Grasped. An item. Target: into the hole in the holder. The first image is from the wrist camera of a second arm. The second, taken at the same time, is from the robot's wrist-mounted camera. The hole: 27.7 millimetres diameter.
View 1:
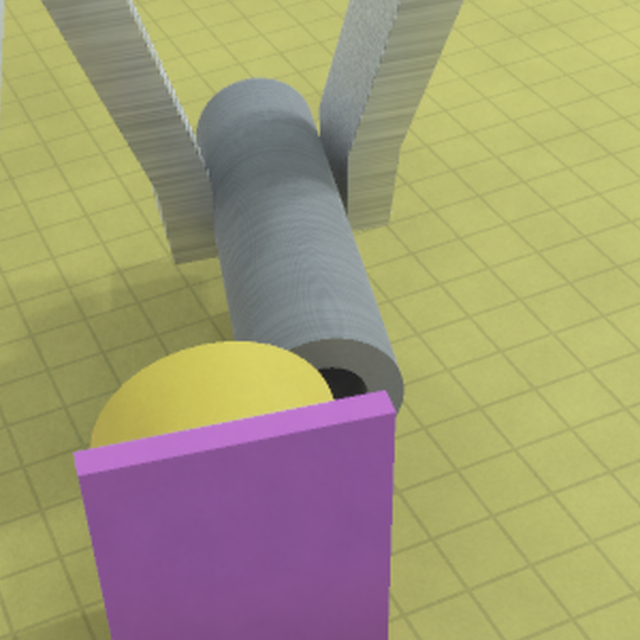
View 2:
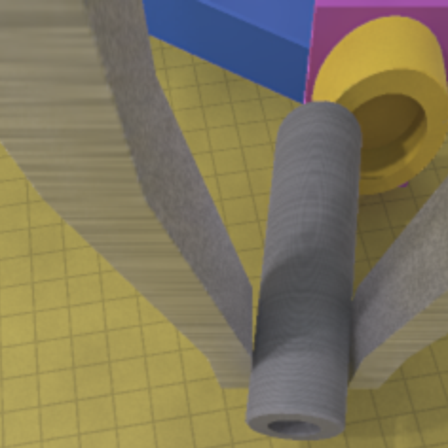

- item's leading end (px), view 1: (326, 400)
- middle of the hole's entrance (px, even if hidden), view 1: (213, 435)
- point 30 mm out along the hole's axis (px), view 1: (179, 321)
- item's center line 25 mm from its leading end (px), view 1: (302, 310)
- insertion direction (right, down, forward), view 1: [0.19, 0.64, -0.75]
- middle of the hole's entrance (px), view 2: (379, 140)
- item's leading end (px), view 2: (318, 144)
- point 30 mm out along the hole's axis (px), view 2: (387, 219)
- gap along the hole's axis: 2.2 mm
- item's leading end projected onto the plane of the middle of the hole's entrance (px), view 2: (317, 138)
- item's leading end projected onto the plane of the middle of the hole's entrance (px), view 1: (329, 409)
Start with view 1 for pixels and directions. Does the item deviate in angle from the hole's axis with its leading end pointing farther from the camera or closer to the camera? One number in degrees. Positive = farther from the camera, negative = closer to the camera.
-4
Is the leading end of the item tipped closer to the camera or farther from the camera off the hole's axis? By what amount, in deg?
4 degrees closer
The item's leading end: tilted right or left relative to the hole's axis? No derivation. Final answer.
left
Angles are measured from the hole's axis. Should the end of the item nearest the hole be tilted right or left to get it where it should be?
right
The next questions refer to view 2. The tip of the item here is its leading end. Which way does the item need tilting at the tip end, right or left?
Left
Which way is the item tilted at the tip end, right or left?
Right
